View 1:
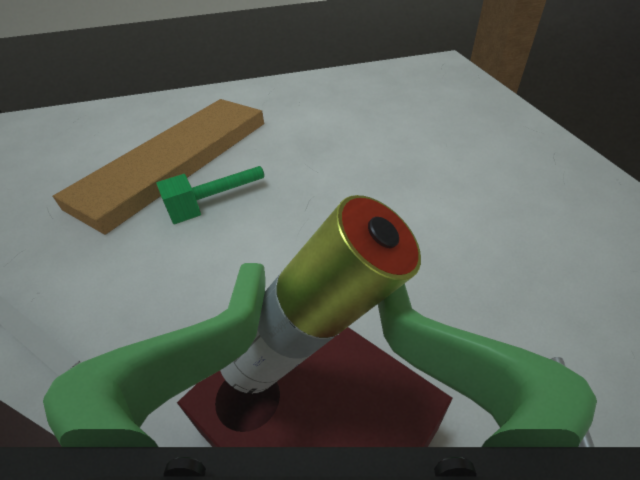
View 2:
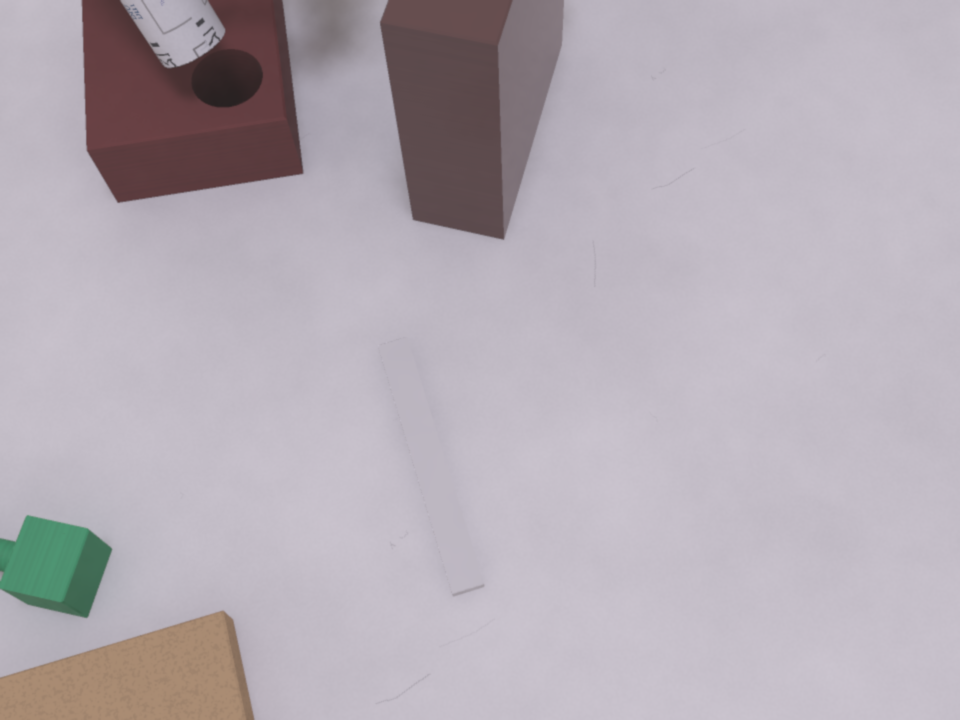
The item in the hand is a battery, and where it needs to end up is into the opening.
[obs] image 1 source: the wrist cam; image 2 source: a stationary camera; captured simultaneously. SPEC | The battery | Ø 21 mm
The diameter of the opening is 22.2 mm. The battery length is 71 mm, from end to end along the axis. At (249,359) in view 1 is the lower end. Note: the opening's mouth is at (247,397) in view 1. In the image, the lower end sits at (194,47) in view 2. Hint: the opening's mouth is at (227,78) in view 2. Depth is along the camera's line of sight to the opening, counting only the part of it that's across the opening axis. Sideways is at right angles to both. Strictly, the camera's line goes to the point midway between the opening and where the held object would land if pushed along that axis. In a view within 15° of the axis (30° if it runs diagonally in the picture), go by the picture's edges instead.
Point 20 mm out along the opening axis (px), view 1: (235,370)
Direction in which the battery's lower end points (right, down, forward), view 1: [-0.50, 0.57, 0.65]
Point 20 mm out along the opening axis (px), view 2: (211,35)
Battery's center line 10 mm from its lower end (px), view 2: (175,18)
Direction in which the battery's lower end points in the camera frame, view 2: [0.40, 0.70, 0.59]
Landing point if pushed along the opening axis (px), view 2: (208,83)
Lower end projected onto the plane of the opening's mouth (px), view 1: (258,383)
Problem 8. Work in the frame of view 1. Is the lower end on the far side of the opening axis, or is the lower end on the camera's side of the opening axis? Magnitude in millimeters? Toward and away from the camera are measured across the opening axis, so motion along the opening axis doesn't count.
3.1 mm to the far side
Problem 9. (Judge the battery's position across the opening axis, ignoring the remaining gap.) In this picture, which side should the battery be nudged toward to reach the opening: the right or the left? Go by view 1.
It should be nudged toward the left.
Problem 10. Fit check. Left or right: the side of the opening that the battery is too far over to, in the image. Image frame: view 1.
Right
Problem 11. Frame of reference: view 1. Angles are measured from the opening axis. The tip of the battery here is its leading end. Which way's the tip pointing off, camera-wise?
Away from the camera.
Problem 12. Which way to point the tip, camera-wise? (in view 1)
Toward the camera.
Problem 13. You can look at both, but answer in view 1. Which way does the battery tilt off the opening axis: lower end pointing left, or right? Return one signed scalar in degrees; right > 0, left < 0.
-27
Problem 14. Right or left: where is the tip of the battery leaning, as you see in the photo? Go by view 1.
left
